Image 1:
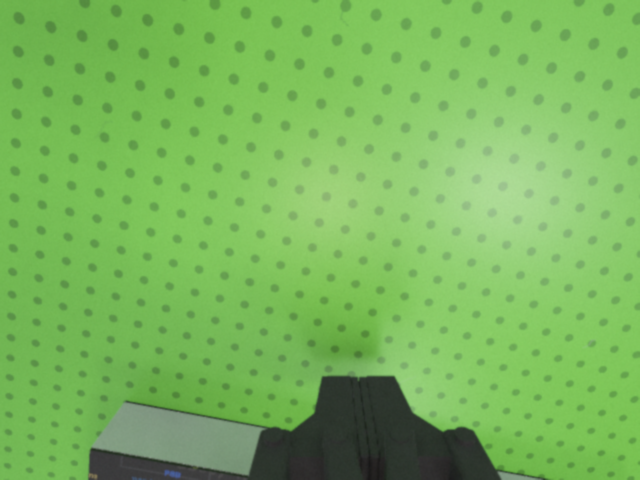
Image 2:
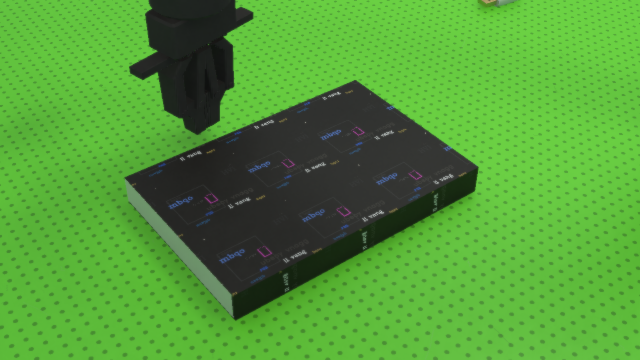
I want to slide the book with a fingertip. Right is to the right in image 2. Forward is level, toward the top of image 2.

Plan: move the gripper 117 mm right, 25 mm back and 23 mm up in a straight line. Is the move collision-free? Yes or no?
No
